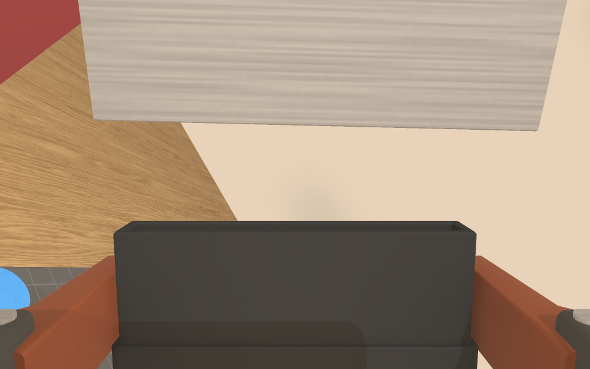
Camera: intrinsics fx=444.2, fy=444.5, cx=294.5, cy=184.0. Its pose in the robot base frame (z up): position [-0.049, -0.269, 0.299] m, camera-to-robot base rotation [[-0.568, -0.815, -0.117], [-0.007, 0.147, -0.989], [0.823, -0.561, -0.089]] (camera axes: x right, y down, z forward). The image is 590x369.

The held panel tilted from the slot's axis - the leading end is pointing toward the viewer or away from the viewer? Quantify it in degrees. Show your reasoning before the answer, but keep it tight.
Leading end at (317, 123)
10 mm back along its center line: (321, 49)
If it were straight, that would be at (318, 50)
The difference has a component of 2.3 px toward the viewer
At about 1.14 px/mm, that's 2.3 / 1.14 = 2.0 mm
Its back end leans asin(2.0 / 10) = 12° that way, so its leading end points away from the viewer
So: Away, 12°
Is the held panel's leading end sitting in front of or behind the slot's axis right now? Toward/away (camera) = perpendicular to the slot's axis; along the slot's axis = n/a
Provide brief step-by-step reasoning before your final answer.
Leading end at (317, 123), slot at (295, 226)
Gap along the axis ≈ 20.0 mm
Pushed straight in, it lands at (316, 258)
Its miss has a component of 31.7 px toward the viewer
Scale that way ≈ 1.58 px/mm
Offset = 31.7 / 1.58 = 20.1 mm
So: In front
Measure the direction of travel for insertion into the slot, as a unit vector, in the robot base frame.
[-0.82, 0.00, -0.57]
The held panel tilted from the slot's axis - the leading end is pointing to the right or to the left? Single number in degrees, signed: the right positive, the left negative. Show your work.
Leading end at (317, 123)
10 mm back along its center line: (321, 49)
If it were straight, that would be at (318, 50)
The difference has a component of 2.4 px to the right
At about 7.31 px/mm, that's 2.4 / 7.31 = 0.3 mm
Its back end leans asin(0.3 / 10) = 2° that way, so its leading end points to the left
So: -2
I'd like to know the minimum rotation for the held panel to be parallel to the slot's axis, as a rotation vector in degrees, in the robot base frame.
[7, 2, -10]
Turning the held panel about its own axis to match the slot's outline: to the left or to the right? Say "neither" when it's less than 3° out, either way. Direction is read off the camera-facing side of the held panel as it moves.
neither
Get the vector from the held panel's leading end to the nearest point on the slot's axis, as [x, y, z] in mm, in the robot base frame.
[1.9, -20.1, -2.8]
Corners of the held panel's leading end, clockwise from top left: (93, 120), (105, 114), (523, 125), (537, 131)
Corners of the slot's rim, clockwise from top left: (126, 229), (137, 222), (452, 222), (463, 229)
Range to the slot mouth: 8.6 cm
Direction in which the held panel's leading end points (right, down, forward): [-0.03, 0.94, 0.35]
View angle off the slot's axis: 76°
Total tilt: 12°
